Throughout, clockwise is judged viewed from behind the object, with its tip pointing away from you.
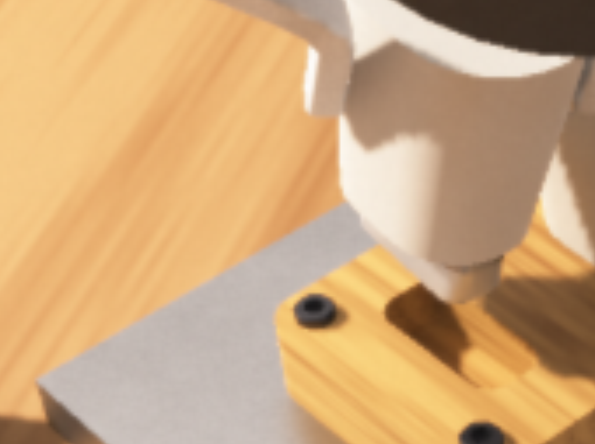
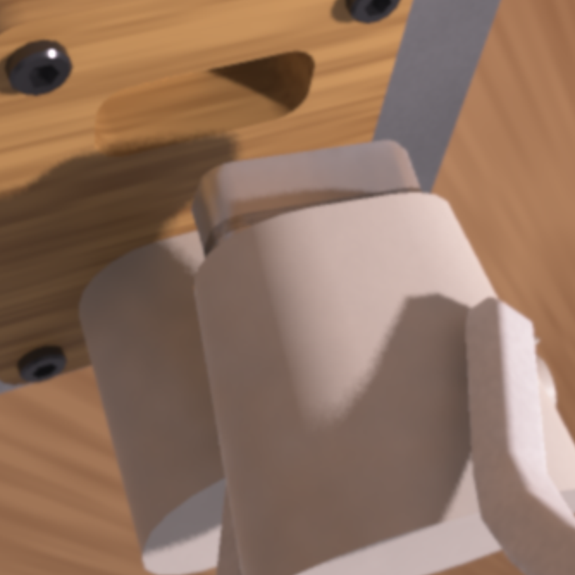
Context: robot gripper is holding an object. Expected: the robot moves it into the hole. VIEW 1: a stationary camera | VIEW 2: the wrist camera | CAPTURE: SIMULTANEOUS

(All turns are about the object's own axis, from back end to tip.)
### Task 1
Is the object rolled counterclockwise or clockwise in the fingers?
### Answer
counterclockwise
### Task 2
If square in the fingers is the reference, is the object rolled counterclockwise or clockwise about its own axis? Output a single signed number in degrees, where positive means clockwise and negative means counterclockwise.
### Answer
-30.1
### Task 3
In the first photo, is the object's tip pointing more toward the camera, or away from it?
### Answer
away
